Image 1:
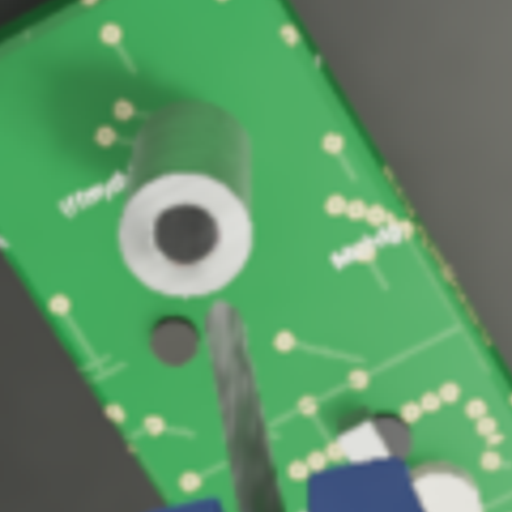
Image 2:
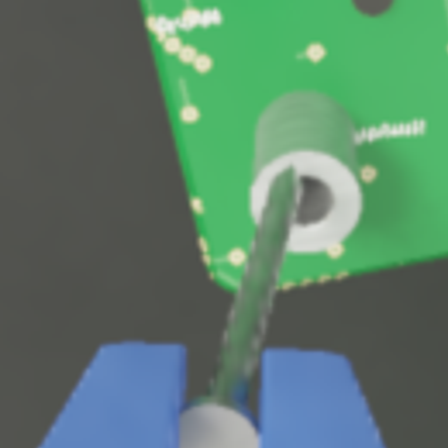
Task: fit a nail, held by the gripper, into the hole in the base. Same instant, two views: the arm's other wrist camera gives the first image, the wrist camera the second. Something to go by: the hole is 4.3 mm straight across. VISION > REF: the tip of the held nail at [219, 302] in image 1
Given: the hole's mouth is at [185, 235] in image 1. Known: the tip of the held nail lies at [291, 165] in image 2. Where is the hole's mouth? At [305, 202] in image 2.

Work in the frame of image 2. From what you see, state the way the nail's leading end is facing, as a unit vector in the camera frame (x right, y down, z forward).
[0.14, -0.35, 0.93]

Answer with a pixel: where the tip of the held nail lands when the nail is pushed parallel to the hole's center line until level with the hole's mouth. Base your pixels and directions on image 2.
[291, 153]

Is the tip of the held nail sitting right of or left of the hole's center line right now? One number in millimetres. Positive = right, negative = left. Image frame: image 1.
+3

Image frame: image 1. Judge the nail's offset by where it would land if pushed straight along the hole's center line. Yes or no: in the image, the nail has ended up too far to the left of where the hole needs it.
No

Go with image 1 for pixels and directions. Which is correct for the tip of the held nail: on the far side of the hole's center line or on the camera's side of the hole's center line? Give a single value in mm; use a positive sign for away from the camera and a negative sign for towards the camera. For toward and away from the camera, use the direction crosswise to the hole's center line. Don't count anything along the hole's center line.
+3

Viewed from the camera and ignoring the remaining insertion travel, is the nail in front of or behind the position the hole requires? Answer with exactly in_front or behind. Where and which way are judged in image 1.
behind

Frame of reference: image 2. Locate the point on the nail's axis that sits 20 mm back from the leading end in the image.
[256, 292]

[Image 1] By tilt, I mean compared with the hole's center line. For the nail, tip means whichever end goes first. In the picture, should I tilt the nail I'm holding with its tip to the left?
No

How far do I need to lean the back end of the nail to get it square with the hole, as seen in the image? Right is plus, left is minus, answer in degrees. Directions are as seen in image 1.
-5°

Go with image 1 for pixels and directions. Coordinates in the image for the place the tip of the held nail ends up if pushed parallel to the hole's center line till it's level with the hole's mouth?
[220, 286]

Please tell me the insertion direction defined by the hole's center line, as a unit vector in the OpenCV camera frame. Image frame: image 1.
[0.00, -0.25, 0.97]

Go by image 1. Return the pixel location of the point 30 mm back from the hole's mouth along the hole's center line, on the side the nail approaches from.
[164, 463]

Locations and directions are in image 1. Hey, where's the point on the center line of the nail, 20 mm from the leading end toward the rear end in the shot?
[244, 427]

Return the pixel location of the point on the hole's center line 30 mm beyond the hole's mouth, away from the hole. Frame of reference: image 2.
[307, 391]

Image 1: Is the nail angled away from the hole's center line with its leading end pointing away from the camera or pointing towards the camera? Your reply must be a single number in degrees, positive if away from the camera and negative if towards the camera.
+5

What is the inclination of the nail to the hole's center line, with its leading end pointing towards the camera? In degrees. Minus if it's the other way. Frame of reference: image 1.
-5

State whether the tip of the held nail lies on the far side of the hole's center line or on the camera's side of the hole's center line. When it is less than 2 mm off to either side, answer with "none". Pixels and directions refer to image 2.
camera's side

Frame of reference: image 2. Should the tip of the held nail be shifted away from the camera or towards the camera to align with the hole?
away
